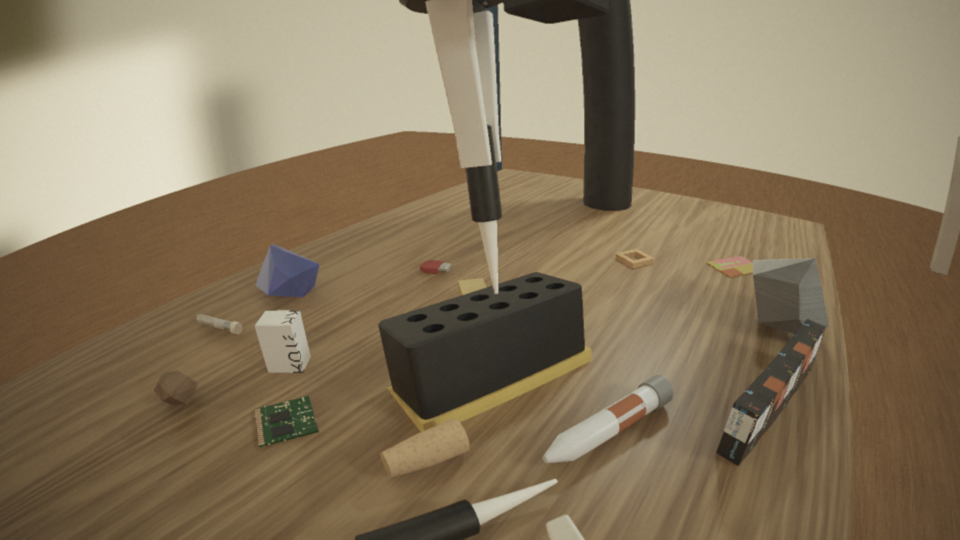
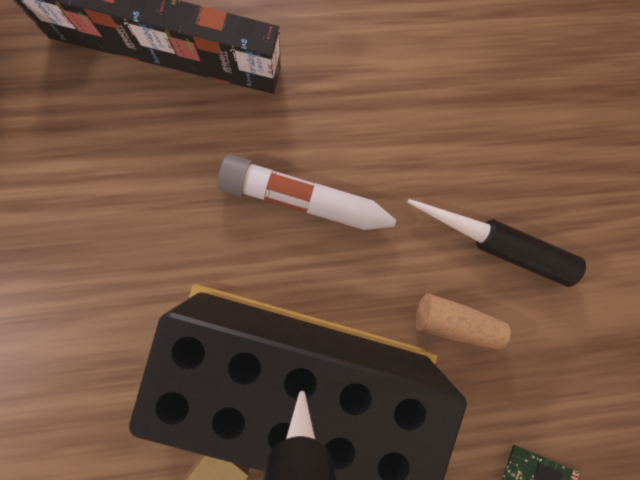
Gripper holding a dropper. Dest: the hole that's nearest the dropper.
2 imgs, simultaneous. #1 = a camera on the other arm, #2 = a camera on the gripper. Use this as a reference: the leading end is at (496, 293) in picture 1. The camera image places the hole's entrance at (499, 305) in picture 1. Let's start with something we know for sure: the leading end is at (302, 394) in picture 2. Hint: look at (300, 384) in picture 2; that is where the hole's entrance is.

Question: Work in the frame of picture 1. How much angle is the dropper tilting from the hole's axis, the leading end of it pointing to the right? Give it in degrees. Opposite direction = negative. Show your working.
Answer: Leading end at (496, 293)
50 mm back along its center line: (486, 214)
If it were straight, that would be at (486, 214)
The difference has a component of 0.0 px to the right
At about 1.66 px/mm, that's 0.0 / 1.66 = 0.0 mm
Its back end leans asin(0.0 / 50) = 0° that way
Answer: 0
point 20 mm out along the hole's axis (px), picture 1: (495, 275)
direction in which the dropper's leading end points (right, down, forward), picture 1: [0.12, 0.95, 0.27]
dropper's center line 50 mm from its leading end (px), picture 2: (299, 474)
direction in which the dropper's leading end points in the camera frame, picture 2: [-0.03, -0.04, 1.00]
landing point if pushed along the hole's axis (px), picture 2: (302, 384)
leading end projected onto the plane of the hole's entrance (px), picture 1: (497, 306)
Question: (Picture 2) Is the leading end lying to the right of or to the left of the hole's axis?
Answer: right
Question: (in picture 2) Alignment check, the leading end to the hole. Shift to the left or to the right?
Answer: left
